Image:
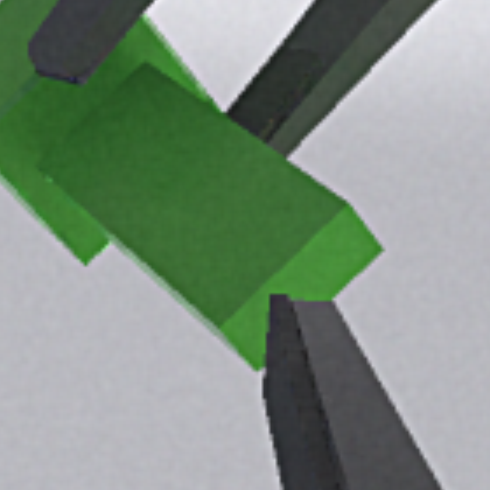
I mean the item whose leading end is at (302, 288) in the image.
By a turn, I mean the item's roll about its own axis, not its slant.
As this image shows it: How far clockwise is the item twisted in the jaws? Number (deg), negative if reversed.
-5
